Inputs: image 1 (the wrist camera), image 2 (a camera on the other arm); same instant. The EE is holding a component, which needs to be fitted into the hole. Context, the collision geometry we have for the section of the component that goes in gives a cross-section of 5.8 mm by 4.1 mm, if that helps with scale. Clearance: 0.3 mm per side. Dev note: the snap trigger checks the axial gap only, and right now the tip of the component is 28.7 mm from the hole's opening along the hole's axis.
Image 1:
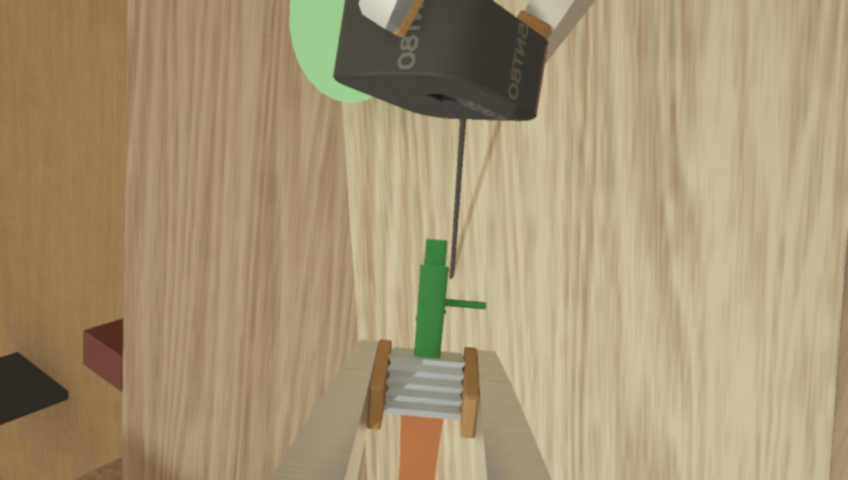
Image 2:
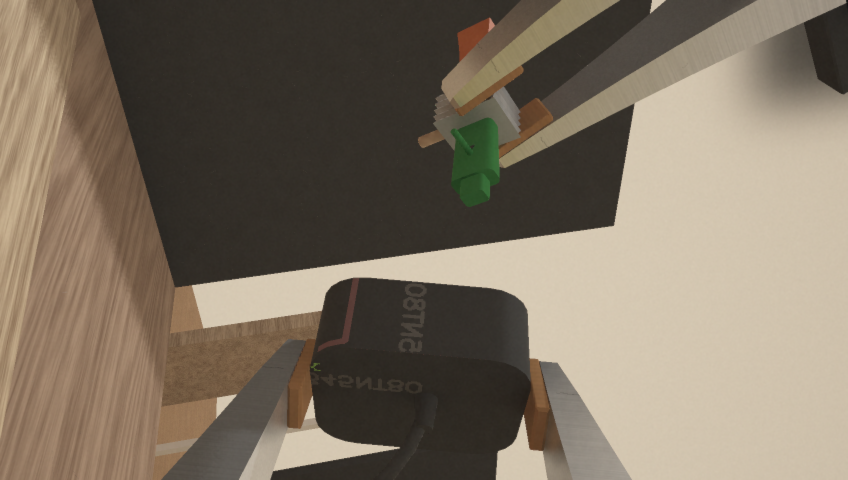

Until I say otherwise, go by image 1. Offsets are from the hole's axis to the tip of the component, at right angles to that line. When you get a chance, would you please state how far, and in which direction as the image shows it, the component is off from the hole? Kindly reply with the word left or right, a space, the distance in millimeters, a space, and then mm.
right 3.1 mm
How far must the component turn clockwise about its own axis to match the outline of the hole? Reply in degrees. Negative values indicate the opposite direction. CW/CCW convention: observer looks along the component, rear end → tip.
-34
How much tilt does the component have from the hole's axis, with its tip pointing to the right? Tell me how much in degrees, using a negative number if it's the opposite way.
-4
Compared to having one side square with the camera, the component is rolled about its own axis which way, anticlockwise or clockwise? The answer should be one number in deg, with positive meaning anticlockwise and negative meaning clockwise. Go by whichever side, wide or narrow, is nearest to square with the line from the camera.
0
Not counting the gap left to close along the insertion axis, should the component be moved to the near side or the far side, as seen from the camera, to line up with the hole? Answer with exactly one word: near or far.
far
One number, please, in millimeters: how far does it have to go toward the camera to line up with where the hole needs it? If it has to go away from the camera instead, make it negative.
-10.8 mm
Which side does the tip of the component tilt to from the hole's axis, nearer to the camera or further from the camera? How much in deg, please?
3° further
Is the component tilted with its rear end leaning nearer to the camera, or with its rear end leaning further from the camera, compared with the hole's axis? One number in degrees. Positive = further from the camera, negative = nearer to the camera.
-3
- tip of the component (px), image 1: (436, 240)
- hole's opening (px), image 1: (443, 98)
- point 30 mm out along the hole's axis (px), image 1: (420, 243)
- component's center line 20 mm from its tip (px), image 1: (427, 346)
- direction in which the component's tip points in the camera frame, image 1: [0.08, -1.00, 0.05]
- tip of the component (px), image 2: (474, 198)
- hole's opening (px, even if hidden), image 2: (431, 327)
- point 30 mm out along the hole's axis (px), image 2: (439, 220)
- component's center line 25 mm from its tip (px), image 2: (477, 120)
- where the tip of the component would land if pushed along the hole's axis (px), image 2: (471, 302)
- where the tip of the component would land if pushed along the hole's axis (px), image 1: (460, 89)
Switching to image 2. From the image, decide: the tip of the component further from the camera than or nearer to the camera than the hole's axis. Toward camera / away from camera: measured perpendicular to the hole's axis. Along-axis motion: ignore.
nearer
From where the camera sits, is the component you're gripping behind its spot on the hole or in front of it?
In front
